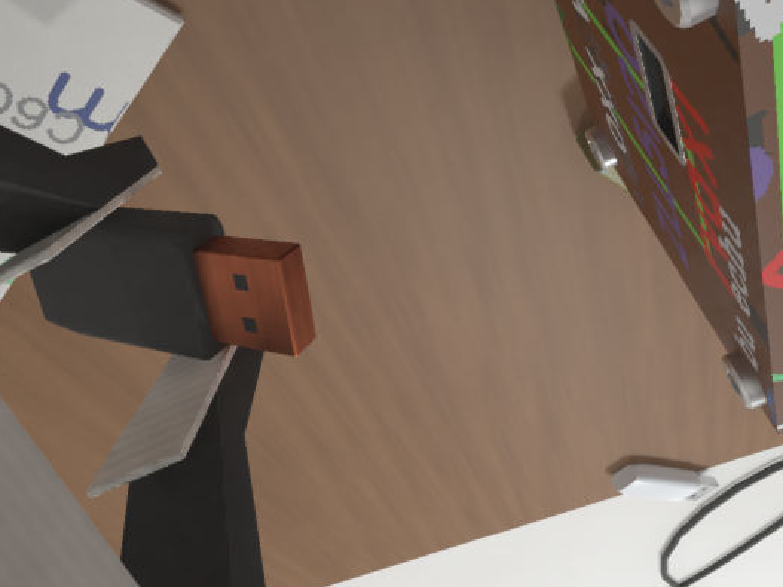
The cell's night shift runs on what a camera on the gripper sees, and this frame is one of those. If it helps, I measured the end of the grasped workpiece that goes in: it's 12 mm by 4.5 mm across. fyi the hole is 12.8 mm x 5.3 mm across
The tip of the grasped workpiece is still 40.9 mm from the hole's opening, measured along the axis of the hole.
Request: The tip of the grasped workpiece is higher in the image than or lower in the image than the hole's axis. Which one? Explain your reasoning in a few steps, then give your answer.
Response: Tip at (298, 300), hole at (658, 95)
Gap along the axis ≈ 40.9 mm
Pushed straight in, it lands at (666, 129)
Its miss has a component of 33.6 px down in the image
Scale that way ≈ 10.59 px/mm
Offset = 33.6 / 10.59 = 3.2 mm
=> Lower

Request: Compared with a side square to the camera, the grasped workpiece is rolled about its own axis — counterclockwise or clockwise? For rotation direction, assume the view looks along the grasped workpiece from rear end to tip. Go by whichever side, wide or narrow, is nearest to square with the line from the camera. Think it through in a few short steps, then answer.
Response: Across its tip, its midline runs from (289, 250) to (307, 348)
Square to the camera, that would run from (306, 246) to (290, 355)
So it's rolled about 32° clockwise
=> Clockwise

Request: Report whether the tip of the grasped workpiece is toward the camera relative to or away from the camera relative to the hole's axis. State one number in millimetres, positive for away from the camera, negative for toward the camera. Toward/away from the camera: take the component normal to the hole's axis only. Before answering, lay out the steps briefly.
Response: Tip at (298, 300), hole at (658, 95)
Gap along the axis ≈ 40.9 mm
Pushed straight in, it lands at (666, 129)
Its miss has a component of 7.4 px away from the camera
Scale that way ≈ 2.22 px/mm
Offset = 7.4 / 2.22 = 3.3 mm
=> 3.3

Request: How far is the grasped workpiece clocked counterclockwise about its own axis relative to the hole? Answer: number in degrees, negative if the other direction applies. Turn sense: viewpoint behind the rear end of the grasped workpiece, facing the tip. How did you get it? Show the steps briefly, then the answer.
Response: Across its tip, its midline runs from (289, 250) to (307, 348)
Matched to the hole, that would run from (274, 271) to (321, 327)
So it's rolled about 33° counterclockwise
=> 33

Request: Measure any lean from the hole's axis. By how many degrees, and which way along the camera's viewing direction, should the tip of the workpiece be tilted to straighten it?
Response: 21° away from the camera

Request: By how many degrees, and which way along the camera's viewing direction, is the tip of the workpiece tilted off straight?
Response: 21° toward the camera

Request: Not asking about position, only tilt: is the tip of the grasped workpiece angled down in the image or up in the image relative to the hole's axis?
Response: Down

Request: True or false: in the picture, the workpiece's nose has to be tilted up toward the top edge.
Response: True

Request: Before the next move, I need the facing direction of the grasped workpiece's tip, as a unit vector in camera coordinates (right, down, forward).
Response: [0.85, 0.09, -0.52]

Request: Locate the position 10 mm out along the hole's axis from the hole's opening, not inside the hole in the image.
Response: (556, 144)

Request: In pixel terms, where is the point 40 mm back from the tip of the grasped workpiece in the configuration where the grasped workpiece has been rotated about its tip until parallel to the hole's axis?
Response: (12, 434)
